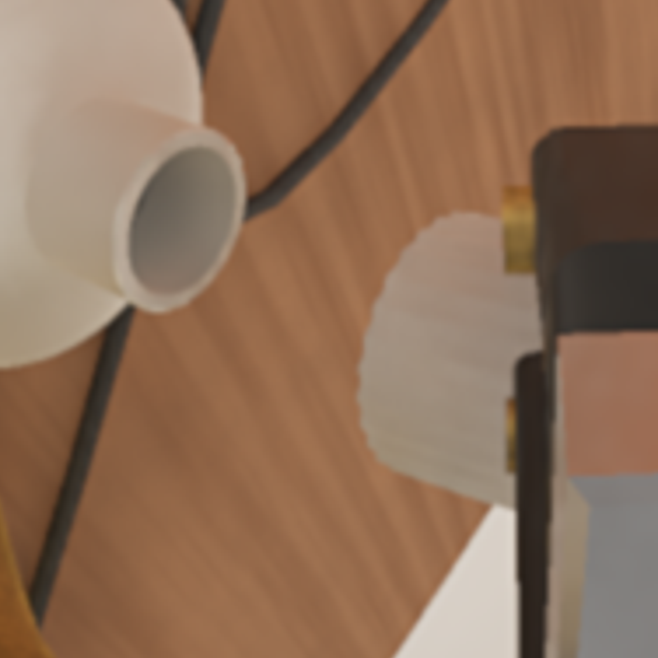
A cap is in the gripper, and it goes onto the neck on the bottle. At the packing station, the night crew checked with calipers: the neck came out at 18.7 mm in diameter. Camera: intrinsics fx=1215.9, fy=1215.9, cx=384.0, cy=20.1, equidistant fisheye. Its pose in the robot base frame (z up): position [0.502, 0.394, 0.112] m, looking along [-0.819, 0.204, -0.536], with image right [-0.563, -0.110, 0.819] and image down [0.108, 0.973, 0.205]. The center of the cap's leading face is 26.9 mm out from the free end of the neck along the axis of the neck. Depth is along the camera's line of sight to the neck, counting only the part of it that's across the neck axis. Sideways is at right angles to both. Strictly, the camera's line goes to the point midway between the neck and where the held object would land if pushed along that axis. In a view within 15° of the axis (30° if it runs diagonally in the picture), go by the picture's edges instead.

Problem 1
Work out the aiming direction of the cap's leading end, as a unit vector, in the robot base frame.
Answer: [-0.02, 0.11, -0.99]
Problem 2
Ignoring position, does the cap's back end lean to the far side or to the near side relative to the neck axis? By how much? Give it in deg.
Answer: 4° to the near side
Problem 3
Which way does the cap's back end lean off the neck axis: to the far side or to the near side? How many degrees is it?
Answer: 4° to the near side
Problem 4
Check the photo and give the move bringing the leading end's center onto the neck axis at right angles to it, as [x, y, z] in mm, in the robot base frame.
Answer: [4.7, -4.4, 0.0]
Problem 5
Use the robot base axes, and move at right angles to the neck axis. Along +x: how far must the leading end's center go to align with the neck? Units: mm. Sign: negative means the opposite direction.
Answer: 4.7
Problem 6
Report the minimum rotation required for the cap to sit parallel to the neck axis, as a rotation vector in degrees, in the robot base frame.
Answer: [-6, -1, 0]
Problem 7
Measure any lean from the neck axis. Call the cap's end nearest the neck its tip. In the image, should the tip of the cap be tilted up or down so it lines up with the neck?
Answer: up
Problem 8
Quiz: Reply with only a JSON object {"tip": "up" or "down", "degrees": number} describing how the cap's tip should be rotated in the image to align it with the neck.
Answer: {"tip": "up", "degrees": 5}
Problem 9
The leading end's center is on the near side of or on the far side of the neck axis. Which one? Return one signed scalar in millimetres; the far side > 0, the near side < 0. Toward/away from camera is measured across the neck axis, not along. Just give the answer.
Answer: 6.3
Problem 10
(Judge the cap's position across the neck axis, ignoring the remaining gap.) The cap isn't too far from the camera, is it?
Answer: Yes, it is.
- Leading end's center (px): (438, 343)
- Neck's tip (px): (184, 221)
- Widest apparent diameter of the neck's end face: 191 px
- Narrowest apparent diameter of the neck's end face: 120 px
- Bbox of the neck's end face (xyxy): [114, 129, 247, 312]
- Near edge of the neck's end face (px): (125, 196)
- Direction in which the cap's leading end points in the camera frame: [-0.81, -0.10, 0.57]
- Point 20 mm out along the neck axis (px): (350, 289)
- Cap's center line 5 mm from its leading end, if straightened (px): (486, 361)
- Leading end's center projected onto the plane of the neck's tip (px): (213, 251)
